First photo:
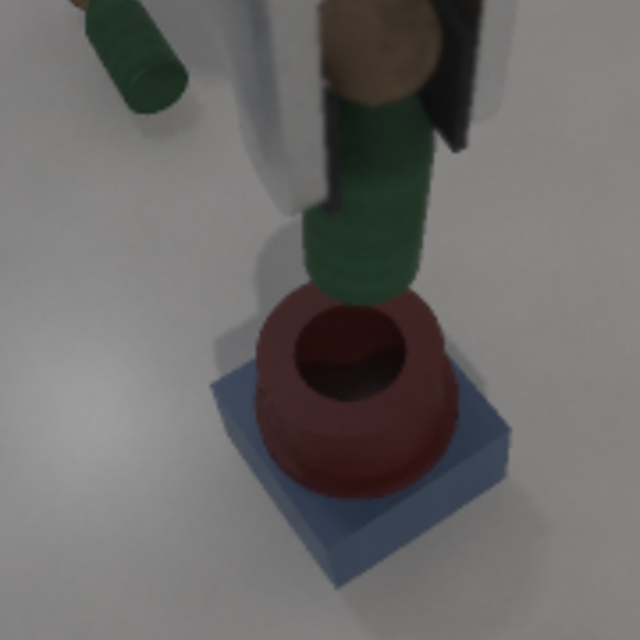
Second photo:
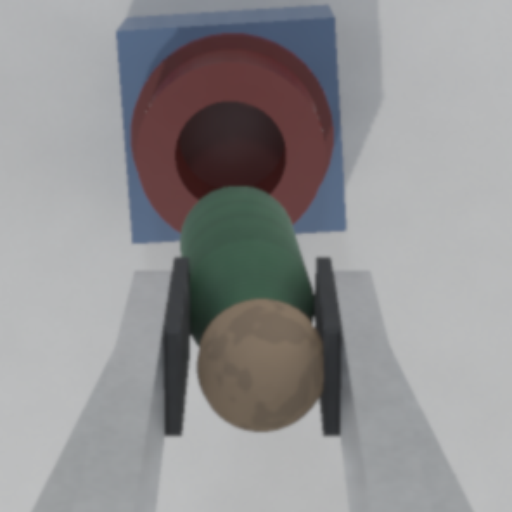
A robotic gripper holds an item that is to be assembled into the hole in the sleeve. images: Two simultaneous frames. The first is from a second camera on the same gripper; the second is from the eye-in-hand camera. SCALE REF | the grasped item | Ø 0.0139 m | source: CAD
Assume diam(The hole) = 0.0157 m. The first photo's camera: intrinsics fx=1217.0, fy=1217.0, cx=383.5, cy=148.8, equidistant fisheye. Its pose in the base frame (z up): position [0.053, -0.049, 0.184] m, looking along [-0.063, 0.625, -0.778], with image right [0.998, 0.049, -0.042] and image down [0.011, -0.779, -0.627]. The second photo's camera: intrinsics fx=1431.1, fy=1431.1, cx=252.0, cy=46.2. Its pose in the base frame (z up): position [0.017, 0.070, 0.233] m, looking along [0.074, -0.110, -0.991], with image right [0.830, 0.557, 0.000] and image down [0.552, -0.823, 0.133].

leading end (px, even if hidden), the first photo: [361, 258]
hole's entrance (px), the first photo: [350, 351]
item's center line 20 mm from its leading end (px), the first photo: [367, 153]
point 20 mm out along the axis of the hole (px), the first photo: [339, 274]
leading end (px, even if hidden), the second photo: [237, 240]
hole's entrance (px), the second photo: [230, 155]
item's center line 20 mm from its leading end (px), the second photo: [248, 299]
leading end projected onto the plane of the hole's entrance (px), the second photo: [239, 186]
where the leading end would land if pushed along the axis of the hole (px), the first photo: [373, 371]

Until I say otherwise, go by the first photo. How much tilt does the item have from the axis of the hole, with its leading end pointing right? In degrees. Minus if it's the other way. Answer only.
-5

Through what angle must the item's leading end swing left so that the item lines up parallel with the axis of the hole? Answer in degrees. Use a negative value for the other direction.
-5

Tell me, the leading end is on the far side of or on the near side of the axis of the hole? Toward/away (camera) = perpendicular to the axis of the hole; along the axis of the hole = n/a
near side

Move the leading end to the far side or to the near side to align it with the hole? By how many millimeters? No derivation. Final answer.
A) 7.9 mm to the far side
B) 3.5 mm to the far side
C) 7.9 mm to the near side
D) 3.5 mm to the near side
B
